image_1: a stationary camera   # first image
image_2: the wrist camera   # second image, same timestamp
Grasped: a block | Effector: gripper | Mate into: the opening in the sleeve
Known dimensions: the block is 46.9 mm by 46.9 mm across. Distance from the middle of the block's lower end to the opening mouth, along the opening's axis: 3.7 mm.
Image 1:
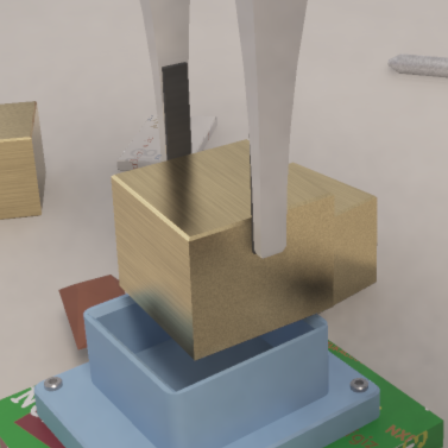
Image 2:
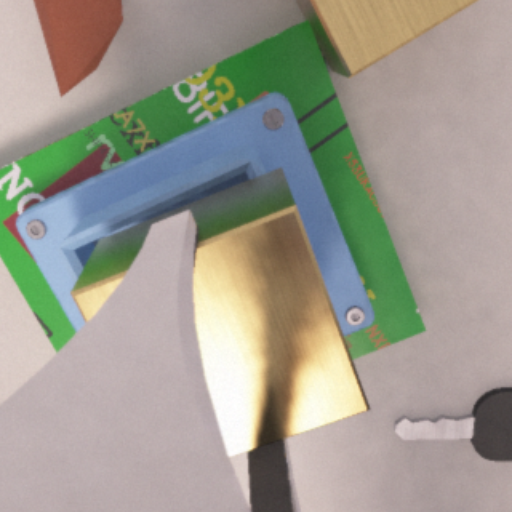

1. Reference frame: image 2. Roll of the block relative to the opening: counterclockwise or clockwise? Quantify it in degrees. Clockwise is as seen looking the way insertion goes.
clockwise, 2.7 deg

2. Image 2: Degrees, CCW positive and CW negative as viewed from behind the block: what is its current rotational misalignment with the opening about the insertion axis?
-2.7°

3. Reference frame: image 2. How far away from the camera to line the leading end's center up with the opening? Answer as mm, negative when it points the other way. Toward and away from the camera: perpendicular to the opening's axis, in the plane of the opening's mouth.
4.2

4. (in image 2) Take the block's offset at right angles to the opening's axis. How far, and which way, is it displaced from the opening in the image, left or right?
6.6 mm right

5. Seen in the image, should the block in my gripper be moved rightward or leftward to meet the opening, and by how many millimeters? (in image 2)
Leftward, 6.6 mm
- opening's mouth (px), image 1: (204,318)
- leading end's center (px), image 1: (224,298)
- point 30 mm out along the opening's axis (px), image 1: (197,229)
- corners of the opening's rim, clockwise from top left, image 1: (94,312), (227,262), (316,323), (176,386)
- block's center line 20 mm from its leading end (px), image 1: (222,240)
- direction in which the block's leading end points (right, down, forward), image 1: [-0.01, 0.92, 0.39]
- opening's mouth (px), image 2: (198,297)
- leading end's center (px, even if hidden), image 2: (225,289)
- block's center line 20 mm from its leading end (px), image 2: (225,319)
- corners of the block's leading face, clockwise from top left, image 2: (104,240), (279,170), (340,335), (177,393)
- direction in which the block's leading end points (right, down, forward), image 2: [0.00, -0.40, 0.92]
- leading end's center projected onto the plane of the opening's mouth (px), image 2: (225,284)
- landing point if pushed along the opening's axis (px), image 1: (225,308)

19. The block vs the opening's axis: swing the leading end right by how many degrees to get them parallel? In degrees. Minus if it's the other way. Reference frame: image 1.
1.3

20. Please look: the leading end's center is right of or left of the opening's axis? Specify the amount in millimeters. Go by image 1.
right, 6.6 mm

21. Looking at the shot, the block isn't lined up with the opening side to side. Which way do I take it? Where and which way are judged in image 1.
Left
